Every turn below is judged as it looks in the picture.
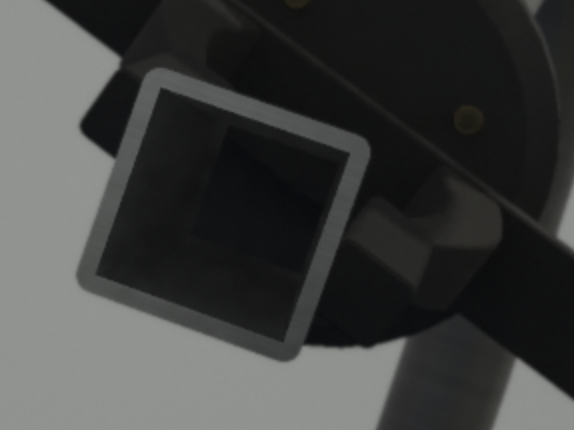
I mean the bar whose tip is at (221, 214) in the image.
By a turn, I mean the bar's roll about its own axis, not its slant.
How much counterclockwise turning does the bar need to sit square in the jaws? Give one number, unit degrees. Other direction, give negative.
-17.8
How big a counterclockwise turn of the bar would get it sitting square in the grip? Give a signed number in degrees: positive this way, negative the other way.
-17.8
